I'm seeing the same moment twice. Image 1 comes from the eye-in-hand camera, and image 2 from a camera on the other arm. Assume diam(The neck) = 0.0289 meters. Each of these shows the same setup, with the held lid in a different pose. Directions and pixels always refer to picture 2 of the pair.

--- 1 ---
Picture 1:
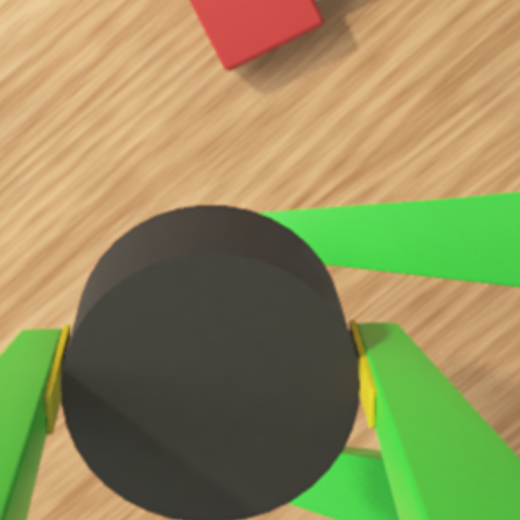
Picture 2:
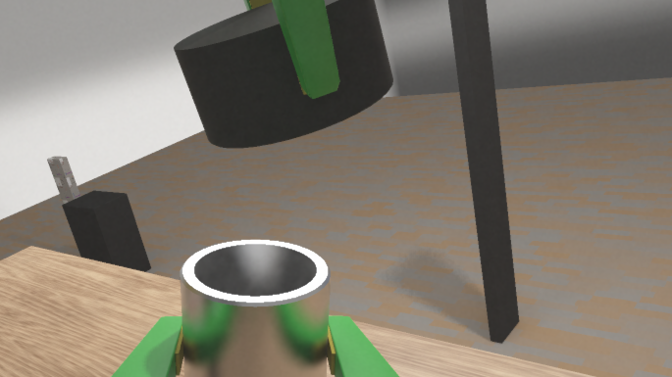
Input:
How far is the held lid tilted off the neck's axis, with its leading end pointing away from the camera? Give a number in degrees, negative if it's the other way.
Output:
4.2
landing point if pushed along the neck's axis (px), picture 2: (294, 266)
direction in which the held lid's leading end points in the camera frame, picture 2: [0.31, 0.86, 0.40]

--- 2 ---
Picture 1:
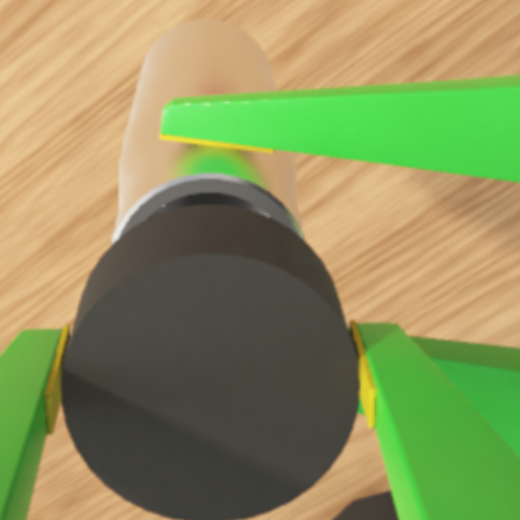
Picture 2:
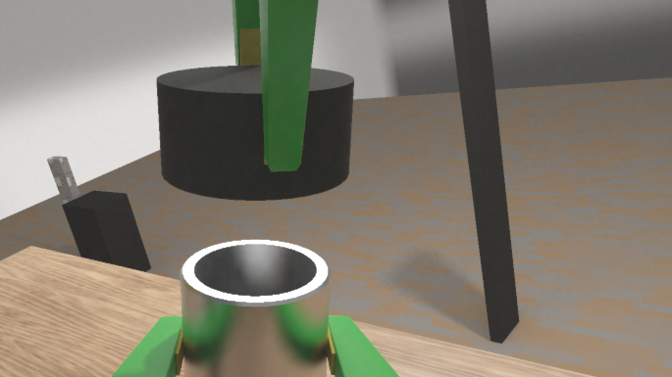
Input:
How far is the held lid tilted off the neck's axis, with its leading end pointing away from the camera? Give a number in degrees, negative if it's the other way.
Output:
0.0
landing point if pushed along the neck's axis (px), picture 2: (255, 267)
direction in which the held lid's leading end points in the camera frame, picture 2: [0.00, 0.93, 0.36]

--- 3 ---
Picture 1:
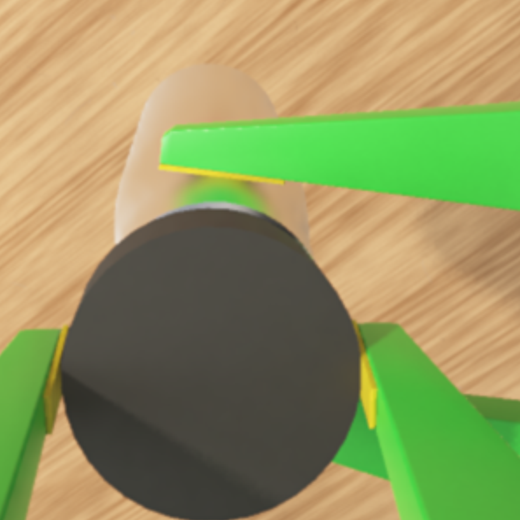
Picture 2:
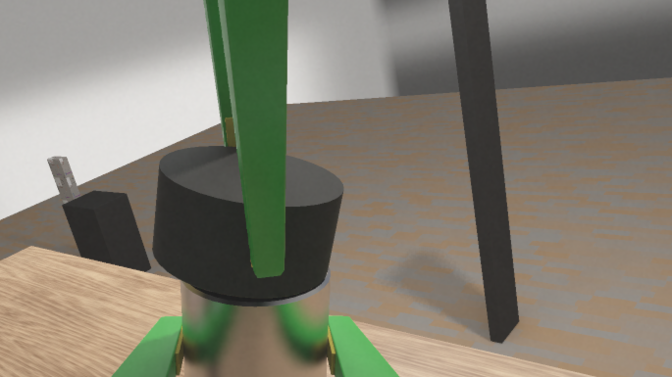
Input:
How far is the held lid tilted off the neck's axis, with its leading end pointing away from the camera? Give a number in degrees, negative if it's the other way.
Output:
0.9
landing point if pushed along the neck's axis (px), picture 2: (240, 266)
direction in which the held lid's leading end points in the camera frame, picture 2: [-0.14, 0.92, 0.37]

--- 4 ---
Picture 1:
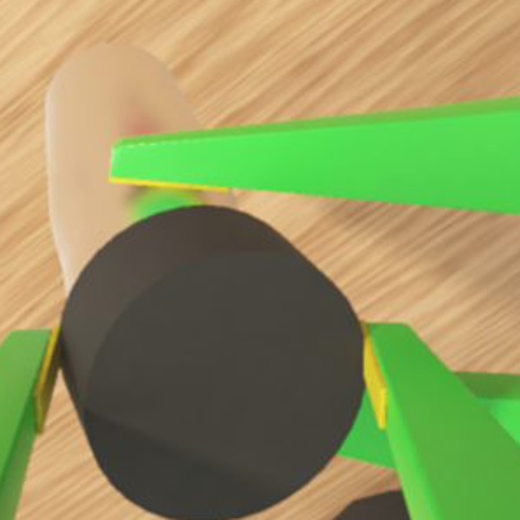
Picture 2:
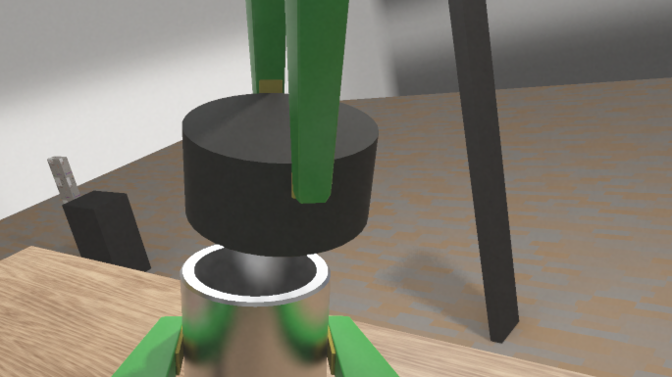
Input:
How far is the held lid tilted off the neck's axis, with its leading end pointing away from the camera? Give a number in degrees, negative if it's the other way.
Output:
8.6
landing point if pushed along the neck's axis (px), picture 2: (275, 267)
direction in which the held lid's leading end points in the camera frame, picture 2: [-0.02, 0.87, 0.49]
